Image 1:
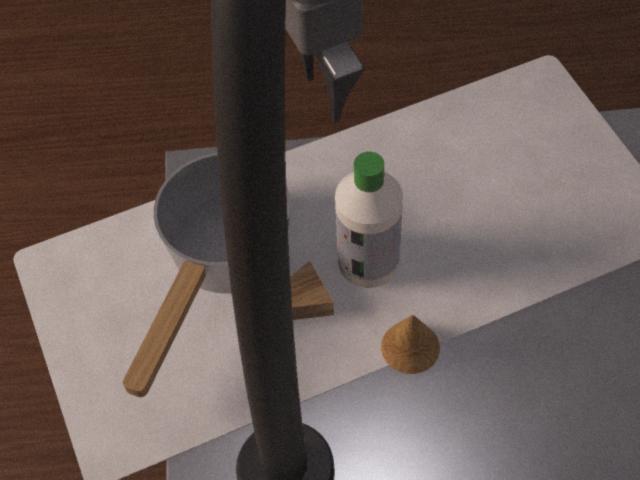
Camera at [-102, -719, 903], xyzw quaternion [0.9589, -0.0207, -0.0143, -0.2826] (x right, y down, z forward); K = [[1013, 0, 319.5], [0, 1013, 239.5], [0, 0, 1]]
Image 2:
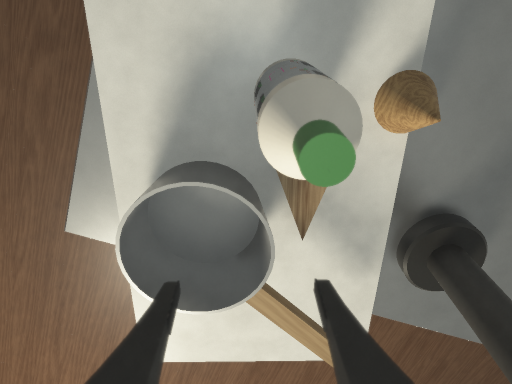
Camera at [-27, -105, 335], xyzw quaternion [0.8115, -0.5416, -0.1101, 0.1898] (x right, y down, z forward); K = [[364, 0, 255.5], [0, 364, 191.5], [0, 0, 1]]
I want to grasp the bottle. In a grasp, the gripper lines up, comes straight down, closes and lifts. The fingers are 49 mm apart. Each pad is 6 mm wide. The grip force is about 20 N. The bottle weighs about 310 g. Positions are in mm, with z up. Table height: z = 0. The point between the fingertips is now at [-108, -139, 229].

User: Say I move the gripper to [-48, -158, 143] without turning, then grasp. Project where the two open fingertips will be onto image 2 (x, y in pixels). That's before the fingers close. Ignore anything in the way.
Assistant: [276, 106] and [368, 105]

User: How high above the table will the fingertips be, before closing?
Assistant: 143 mm

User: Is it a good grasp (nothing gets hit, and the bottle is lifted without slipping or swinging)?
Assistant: No.

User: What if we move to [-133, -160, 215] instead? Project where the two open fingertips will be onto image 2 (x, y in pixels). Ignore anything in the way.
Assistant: [212, 323] and [324, 321]

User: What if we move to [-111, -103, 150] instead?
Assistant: [137, 176] and [227, 176]

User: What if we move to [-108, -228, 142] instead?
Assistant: [339, 236] and [416, 235]
